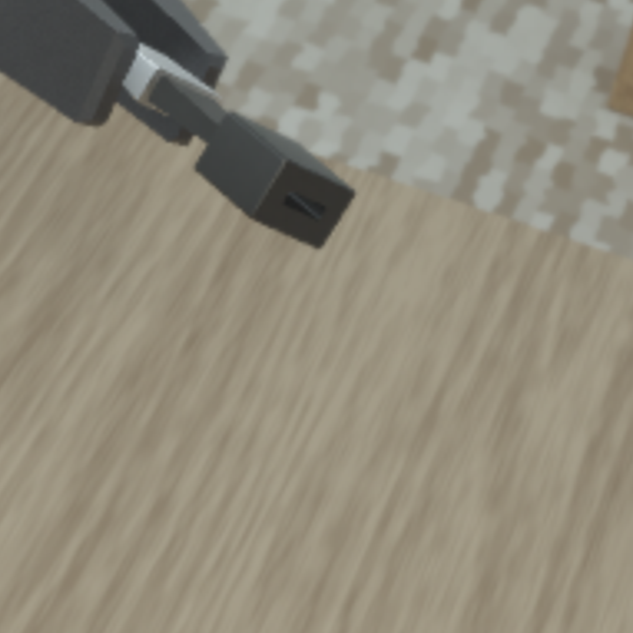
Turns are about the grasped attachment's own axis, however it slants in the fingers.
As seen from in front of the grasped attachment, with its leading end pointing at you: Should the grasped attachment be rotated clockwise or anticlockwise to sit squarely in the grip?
anticlockwise
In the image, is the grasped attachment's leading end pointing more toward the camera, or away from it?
toward
